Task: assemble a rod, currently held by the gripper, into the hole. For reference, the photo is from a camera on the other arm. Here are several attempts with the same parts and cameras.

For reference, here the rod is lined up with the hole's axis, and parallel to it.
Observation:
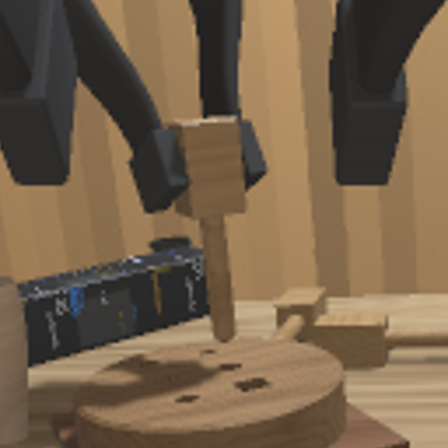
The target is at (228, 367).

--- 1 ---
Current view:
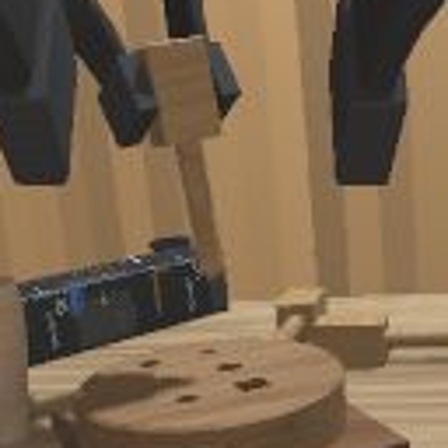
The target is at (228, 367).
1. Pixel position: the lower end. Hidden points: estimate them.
(214, 276)

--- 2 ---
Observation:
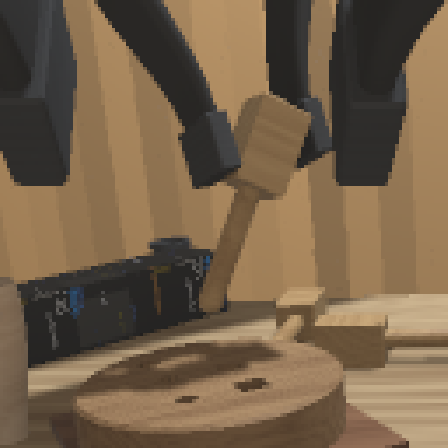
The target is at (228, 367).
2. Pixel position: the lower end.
(206, 312)

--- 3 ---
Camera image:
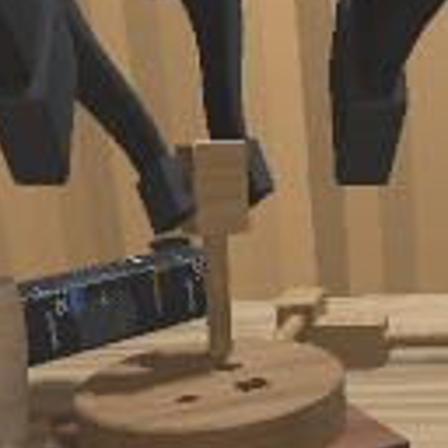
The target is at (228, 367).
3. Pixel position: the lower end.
(221, 360)

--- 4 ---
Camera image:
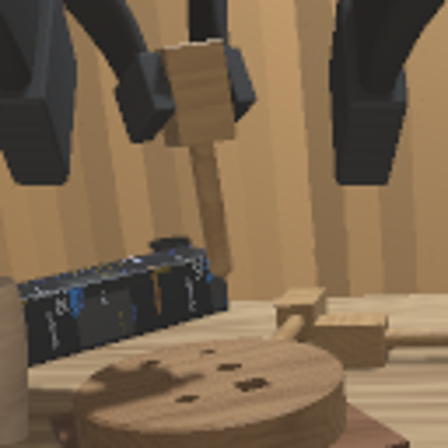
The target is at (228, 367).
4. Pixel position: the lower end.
(222, 277)

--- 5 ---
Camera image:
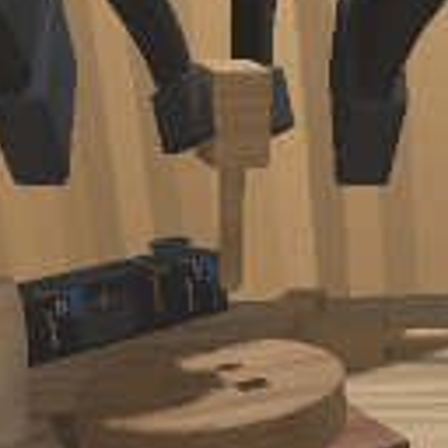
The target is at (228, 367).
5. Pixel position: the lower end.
(230, 291)

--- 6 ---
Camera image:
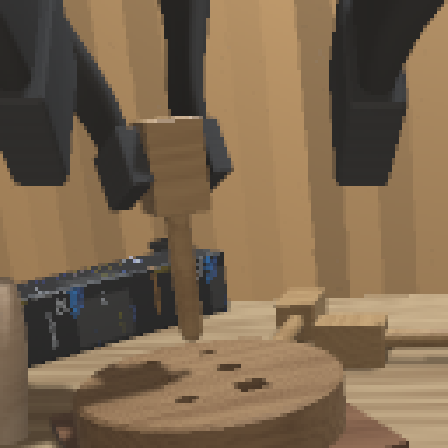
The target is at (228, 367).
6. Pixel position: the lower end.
(193, 340)

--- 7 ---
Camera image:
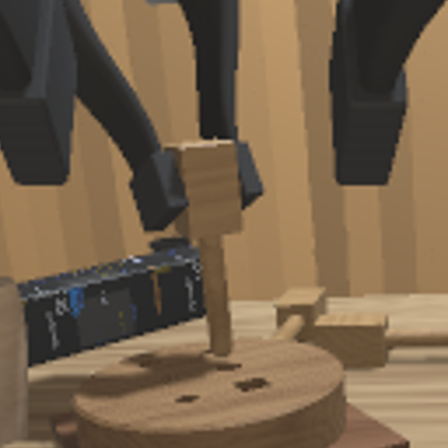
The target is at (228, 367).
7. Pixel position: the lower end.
(223, 356)
